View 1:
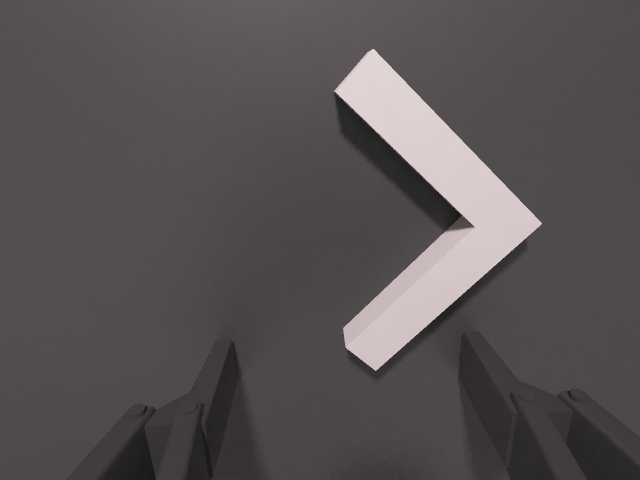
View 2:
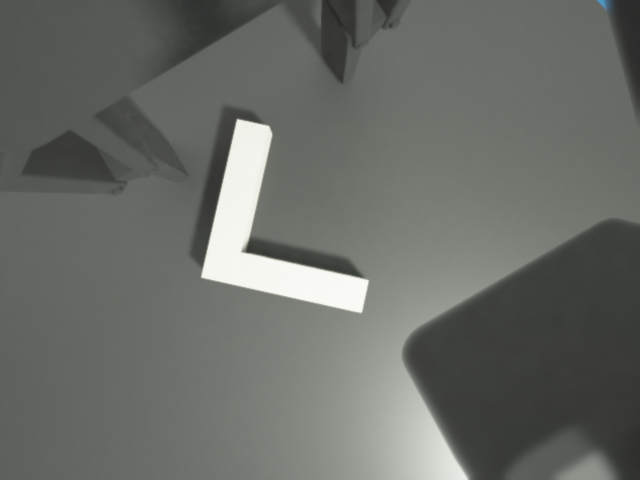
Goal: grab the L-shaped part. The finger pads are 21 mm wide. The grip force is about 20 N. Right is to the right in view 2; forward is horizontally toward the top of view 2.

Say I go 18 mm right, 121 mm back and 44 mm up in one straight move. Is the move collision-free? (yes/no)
yes
